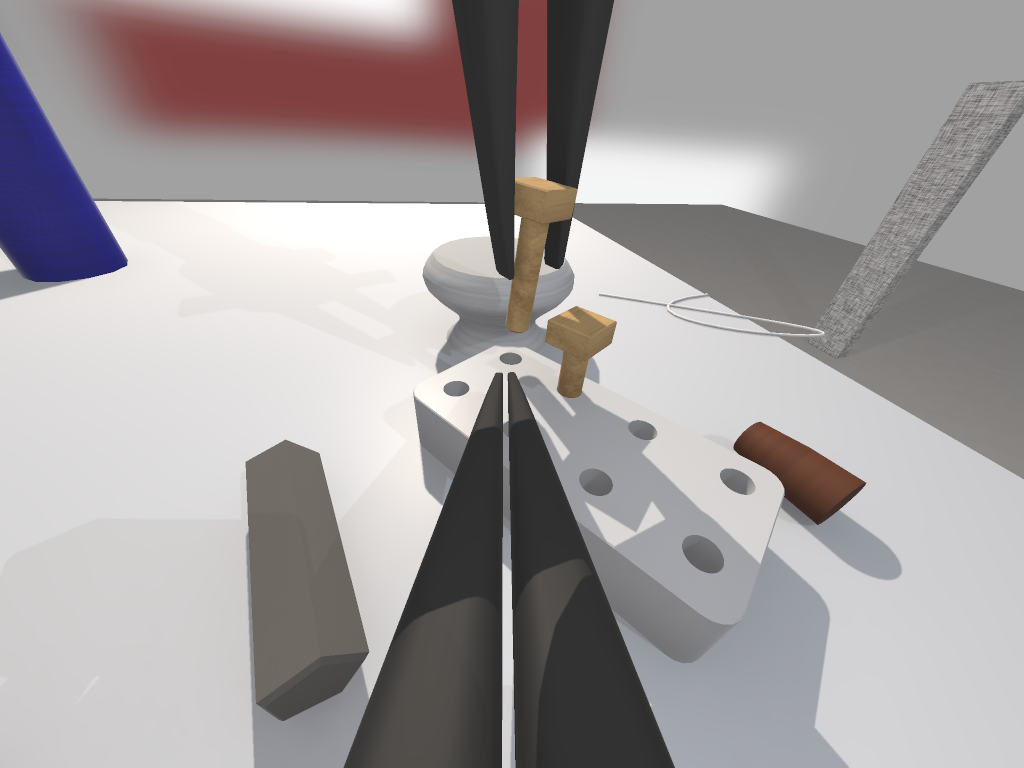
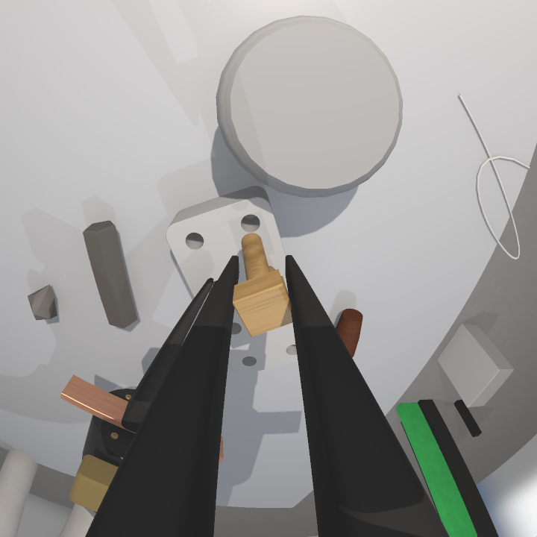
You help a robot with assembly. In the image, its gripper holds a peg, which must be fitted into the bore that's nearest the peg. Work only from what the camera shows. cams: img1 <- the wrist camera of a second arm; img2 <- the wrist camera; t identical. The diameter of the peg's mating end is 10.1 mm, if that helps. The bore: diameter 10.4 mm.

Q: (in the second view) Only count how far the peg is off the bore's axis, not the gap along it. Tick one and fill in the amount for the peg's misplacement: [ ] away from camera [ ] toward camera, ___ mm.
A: Away from camera, 3.1 mm
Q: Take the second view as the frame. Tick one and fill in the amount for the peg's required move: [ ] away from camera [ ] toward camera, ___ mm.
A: Toward camera, 3.1 mm
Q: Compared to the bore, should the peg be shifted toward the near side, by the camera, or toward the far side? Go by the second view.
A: Toward the near side, 3.1 mm.
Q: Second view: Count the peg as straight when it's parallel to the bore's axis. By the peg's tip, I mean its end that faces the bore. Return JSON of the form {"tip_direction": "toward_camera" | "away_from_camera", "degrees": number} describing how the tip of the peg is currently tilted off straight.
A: {"tip_direction": "toward_camera", "degrees": 3.5}
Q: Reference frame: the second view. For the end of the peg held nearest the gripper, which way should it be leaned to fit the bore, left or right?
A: left
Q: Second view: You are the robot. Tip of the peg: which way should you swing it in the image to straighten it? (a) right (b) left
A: a
